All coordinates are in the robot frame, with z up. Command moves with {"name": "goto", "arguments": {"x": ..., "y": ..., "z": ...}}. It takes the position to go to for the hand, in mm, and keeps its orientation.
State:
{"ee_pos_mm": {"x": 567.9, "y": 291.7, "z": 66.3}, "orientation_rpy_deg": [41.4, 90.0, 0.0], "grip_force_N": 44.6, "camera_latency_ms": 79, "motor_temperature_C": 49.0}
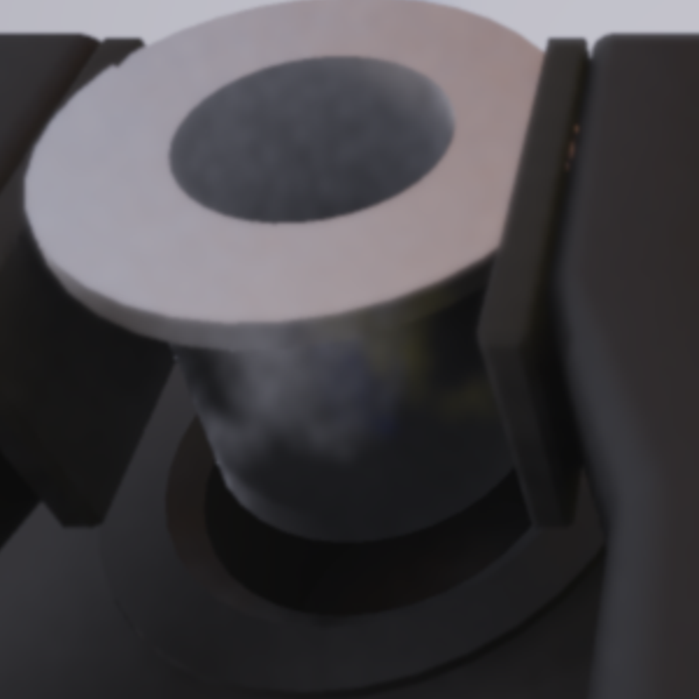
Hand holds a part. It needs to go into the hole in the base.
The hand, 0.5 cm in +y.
{"name": "goto", "arguments": {"x": 567.9, "y": 296.7, "z": 66.3}}
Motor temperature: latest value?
49.0 C
